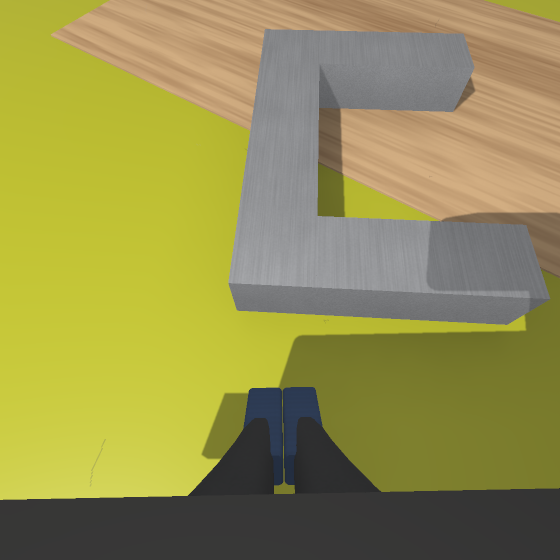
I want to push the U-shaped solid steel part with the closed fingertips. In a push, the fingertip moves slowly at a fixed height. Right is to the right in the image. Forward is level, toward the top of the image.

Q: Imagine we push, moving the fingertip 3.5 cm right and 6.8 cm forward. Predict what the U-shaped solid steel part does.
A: It slides, and turns counterclockwise by about 10° (seen from above).

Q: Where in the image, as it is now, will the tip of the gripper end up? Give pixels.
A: (369, 223)

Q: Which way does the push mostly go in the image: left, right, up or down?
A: up
